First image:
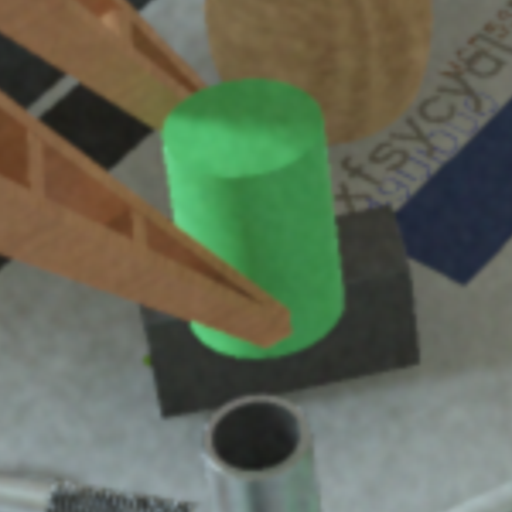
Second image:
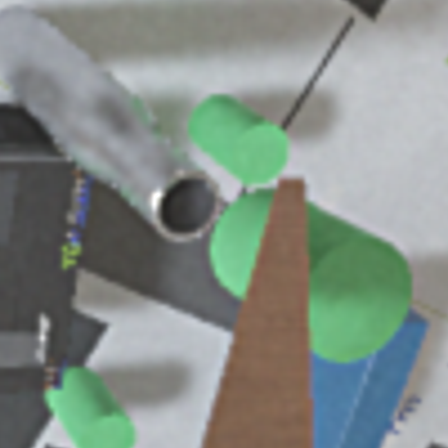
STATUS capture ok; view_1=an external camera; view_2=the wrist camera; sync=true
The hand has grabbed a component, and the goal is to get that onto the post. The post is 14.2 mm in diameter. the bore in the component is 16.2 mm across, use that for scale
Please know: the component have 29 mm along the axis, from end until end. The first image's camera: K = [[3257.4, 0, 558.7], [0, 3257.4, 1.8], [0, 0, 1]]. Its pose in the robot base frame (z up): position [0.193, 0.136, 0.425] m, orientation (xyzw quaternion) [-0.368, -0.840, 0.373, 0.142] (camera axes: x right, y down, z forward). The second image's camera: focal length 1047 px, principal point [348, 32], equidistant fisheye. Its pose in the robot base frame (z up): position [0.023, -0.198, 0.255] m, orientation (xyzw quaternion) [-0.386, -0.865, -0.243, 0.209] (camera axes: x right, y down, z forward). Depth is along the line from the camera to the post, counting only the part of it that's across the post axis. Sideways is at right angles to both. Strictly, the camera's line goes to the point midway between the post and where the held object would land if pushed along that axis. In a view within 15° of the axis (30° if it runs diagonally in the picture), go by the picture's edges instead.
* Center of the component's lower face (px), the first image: [266, 307]
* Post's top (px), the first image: [256, 435]
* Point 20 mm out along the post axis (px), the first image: [240, 333]
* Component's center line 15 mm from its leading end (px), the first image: [254, 214]
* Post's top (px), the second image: [187, 206]
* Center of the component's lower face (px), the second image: [263, 242]
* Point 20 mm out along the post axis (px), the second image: [239, 253]
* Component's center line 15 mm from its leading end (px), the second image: [309, 270]
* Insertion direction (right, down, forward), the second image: [-0.55, -0.26, 0.79]
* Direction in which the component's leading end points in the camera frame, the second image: [-0.54, -0.13, 0.83]
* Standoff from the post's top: 22.0 mm
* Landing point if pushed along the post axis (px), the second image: [204, 191]
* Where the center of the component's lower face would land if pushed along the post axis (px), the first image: [283, 420]

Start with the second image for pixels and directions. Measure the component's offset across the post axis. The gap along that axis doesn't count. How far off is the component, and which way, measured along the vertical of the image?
4.1 mm toward the top

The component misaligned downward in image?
No

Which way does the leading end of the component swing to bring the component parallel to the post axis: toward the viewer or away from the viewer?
Toward

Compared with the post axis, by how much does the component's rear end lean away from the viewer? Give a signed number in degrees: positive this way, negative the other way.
-6

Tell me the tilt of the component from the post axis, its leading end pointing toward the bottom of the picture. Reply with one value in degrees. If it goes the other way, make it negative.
+5

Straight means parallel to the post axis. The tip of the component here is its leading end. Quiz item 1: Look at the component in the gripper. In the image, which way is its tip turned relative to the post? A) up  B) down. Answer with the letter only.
B

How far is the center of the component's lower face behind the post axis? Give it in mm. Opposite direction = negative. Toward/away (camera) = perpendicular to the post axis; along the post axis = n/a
+0.5
